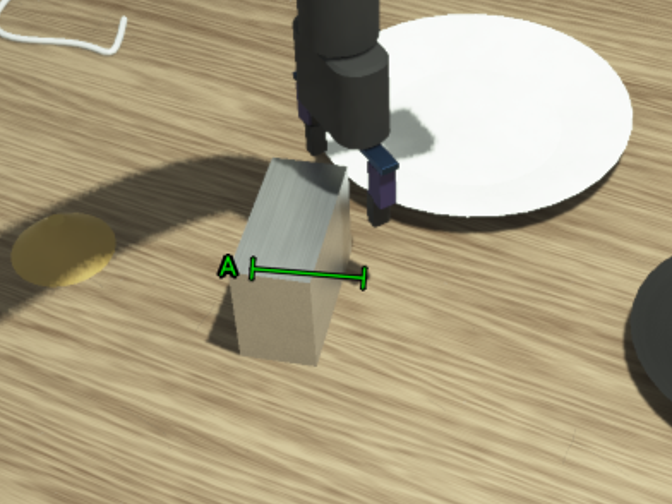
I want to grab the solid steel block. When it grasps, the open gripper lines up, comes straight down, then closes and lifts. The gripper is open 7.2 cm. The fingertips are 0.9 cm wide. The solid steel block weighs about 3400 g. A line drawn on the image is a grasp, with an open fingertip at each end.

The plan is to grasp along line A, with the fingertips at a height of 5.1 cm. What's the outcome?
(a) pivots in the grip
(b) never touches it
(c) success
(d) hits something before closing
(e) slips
d
